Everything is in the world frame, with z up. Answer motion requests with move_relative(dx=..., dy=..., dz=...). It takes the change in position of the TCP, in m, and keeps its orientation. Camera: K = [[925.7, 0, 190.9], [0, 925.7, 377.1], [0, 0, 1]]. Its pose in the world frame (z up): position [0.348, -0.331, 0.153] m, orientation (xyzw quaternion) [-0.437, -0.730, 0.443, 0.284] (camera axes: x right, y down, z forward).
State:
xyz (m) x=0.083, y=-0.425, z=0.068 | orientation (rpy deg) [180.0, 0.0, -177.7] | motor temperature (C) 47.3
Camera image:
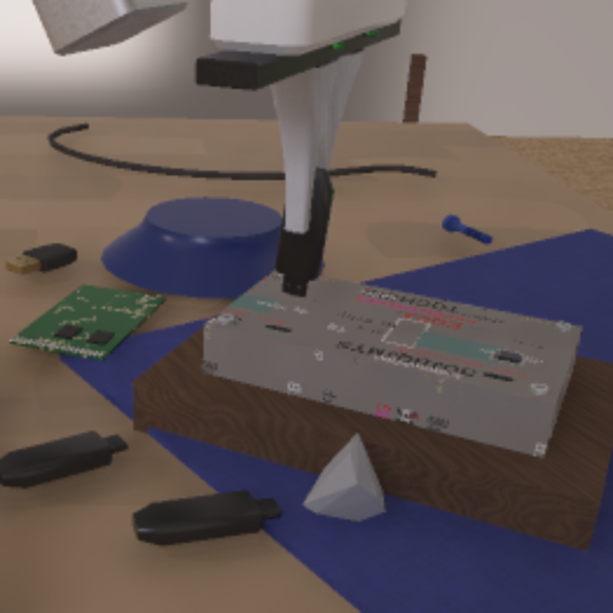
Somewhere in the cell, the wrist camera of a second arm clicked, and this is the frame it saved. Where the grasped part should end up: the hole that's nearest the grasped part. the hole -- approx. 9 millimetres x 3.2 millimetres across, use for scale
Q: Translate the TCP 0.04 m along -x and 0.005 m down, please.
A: move_relative(dx=-0.040, dy=0.000, dz=-0.005)

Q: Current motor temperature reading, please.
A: 47.3 C
